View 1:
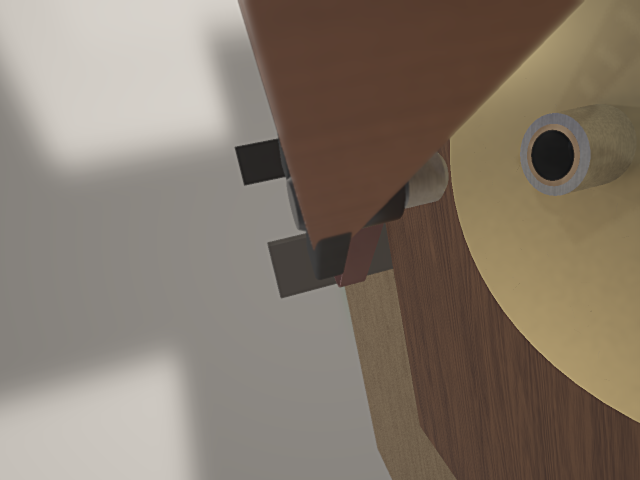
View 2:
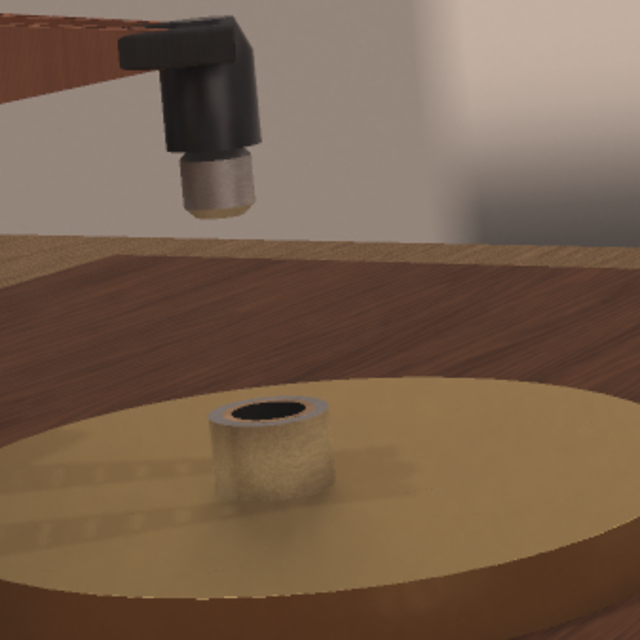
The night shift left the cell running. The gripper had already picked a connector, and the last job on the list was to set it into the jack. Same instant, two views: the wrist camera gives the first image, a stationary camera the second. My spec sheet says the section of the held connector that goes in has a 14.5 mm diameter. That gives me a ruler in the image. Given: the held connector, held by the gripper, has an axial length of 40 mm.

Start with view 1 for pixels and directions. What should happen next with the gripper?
Move the connector 2.4 mm toward the bottom of the picture and 5.5 mm away from the viewer. Then push it straight in.
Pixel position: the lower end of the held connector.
(437,172)
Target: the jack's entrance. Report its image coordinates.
(551,155)
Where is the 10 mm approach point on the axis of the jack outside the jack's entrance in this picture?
(522,162)
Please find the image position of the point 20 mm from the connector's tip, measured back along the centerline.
(367,188)
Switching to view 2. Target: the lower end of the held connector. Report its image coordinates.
(220,215)
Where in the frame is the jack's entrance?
(268,410)
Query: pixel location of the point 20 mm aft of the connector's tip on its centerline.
(211,116)
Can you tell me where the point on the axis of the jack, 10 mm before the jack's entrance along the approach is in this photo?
(263,361)
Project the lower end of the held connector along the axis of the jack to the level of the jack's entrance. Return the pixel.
(238,412)
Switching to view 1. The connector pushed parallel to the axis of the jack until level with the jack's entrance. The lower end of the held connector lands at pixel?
(566,143)
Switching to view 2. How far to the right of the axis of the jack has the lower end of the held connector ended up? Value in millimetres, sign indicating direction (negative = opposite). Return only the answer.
-6.0
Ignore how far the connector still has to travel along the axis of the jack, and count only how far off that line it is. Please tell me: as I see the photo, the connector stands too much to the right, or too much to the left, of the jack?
Too much to the left
